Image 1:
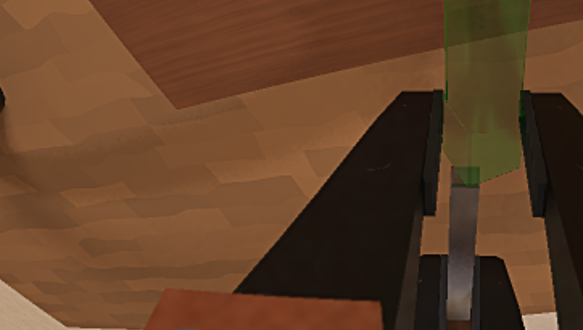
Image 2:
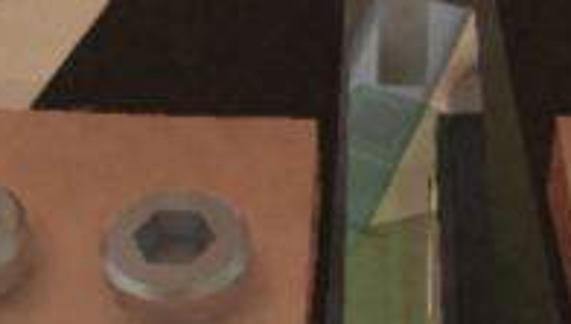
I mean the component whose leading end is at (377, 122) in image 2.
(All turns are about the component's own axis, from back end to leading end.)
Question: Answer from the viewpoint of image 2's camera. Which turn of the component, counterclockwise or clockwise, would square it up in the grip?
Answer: Counterclockwise
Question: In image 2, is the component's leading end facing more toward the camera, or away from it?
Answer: Toward
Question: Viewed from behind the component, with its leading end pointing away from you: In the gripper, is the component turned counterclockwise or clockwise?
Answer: Counterclockwise
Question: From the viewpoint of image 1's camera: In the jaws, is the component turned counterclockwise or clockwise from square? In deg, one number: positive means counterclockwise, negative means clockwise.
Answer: 28
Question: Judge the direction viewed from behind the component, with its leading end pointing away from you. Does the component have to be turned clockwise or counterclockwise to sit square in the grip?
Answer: Clockwise
